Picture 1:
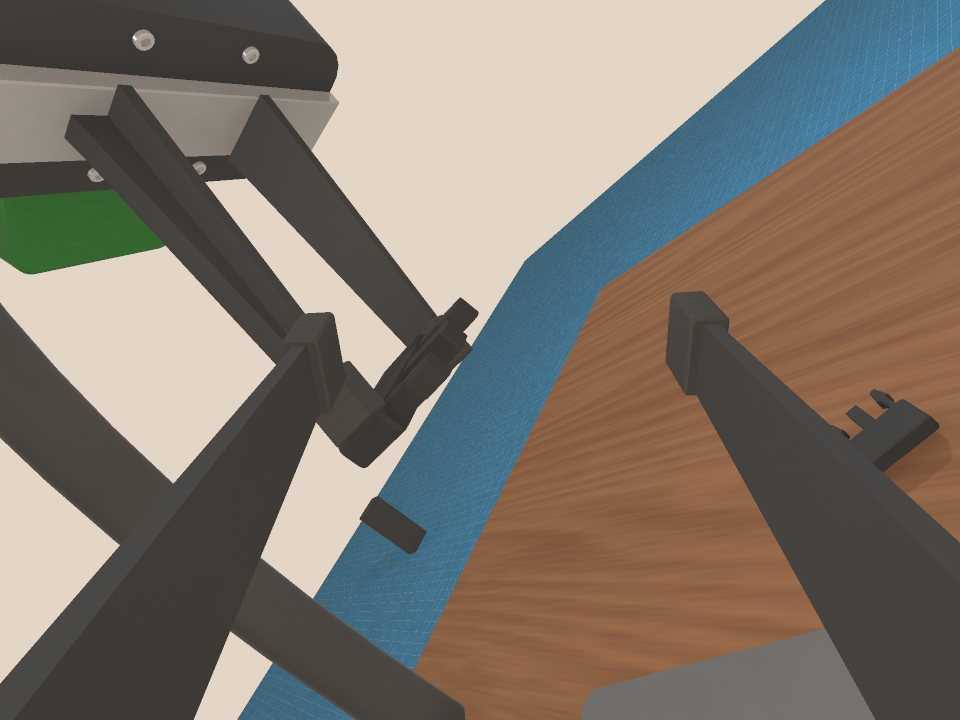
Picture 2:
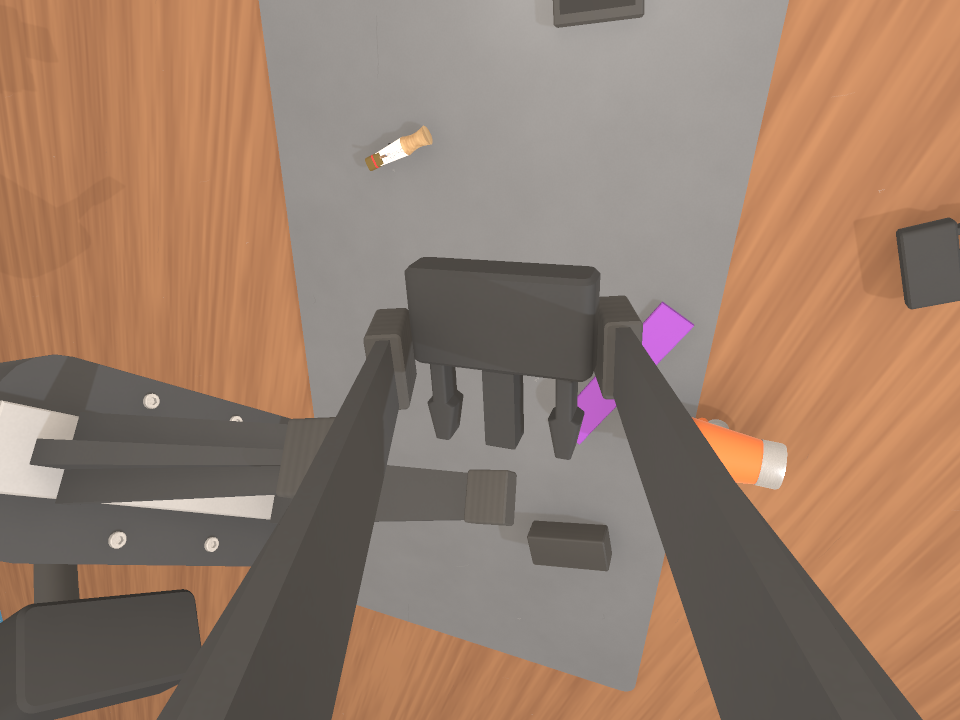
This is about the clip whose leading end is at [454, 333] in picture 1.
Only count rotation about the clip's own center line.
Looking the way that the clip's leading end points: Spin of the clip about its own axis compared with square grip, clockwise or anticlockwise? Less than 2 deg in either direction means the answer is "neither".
clockwise
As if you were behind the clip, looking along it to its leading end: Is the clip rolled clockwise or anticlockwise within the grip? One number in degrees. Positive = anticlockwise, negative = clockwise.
-19
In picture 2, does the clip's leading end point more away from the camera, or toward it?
away
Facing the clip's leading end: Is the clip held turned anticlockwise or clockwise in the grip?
anticlockwise
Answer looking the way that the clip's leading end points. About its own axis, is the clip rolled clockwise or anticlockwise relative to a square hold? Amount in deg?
clockwise, 19 deg
